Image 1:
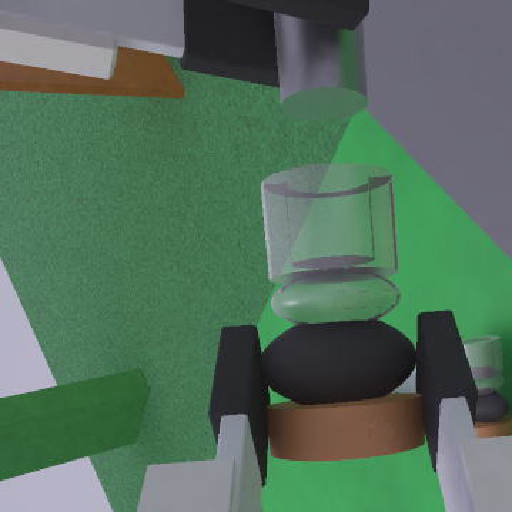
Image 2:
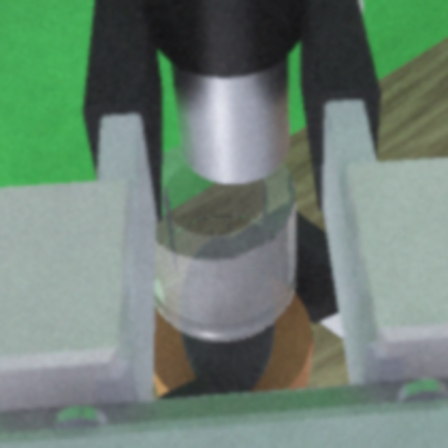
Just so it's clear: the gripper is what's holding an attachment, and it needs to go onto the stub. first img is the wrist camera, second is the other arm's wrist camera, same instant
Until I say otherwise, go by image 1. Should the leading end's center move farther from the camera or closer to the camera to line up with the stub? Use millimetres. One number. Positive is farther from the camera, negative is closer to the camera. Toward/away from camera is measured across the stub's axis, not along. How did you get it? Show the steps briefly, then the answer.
Image 1: leading end at x=326, y=182, stub at x=324, y=105
Image 2: leading end at x=215, y=194, stub at x=235, y=142
Let g be the gap along the axis, d the offset away from image 1's camera, and s the offset to the right in image 1
s ≈ -0.7 mm
In image 1 it looks 15.9 mm out along the axis: 0.94 g + 0.34 d = 15.9
In image 2 it looks -4.5 mm across the axis (right is positive): -0.92 d + 0.4 s = -4.5
Solving: g = 15.3 mm, d = 4.6 mm
Answer: -4.6
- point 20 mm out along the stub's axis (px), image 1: x=330, y=198
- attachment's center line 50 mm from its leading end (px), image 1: x=343, y=396
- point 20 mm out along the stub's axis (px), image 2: x=240, y=213
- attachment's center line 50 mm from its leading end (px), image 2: x=229, y=332
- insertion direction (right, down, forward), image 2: [-0.01, -0.68, -0.74]
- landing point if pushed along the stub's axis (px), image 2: x=209, y=139
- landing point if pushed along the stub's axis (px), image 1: x=322, y=113
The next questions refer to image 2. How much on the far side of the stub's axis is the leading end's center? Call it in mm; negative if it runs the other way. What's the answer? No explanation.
1.3
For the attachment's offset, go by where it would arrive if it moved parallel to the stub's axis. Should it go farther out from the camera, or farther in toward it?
Farther in toward the camera, 1.3 mm.
